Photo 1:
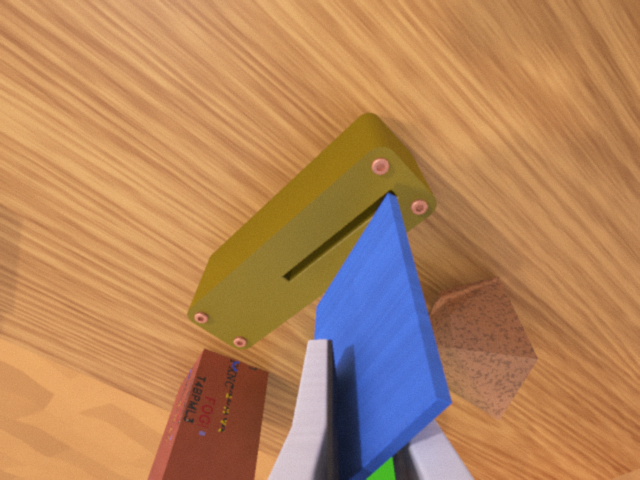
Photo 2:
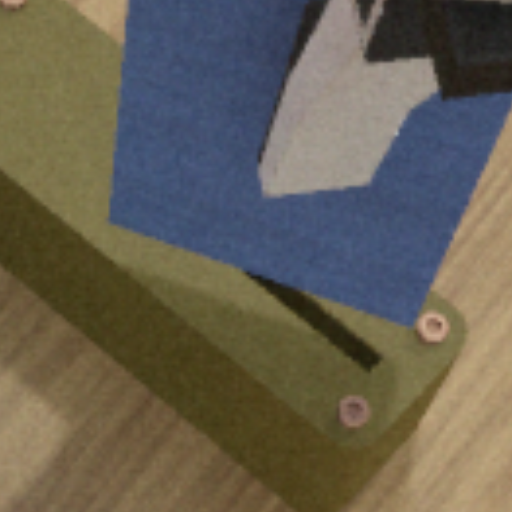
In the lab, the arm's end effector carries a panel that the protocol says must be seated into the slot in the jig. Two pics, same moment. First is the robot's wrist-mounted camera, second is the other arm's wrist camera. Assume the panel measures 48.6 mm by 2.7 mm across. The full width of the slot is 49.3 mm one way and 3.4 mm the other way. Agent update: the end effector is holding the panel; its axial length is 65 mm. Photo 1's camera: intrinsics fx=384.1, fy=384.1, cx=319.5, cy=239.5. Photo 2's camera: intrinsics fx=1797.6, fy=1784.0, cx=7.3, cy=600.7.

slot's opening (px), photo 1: (336, 239)
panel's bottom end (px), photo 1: (352, 257)
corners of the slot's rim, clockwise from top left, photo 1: (282, 276), (391, 189), (397, 196), (289, 282)
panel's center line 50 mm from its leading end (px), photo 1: (359, 399)
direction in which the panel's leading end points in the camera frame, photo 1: [0.04, -0.55, 0.83]
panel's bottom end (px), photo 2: (261, 268)
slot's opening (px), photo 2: (254, 266)
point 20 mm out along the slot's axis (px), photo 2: (270, 205)
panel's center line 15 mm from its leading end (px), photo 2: (274, 217)
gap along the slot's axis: 9.1 mm
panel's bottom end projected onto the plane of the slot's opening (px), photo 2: (253, 294)
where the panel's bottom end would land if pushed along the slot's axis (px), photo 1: (350, 240)
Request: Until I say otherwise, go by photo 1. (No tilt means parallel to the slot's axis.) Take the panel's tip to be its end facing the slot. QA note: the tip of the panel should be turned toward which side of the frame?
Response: Left
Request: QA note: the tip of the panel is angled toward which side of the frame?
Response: Right
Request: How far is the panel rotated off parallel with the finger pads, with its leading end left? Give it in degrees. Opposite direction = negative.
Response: -1
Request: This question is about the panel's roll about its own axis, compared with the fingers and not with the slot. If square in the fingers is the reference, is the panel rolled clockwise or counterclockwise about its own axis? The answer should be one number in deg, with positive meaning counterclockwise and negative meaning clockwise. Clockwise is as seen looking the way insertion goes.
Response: -31
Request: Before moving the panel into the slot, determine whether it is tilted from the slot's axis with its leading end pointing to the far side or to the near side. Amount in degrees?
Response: far side, 1°
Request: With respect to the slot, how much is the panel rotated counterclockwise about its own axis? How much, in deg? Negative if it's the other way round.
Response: 21
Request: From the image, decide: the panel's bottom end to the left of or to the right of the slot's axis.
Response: right
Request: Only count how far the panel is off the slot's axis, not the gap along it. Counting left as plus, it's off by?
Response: -4.7 mm
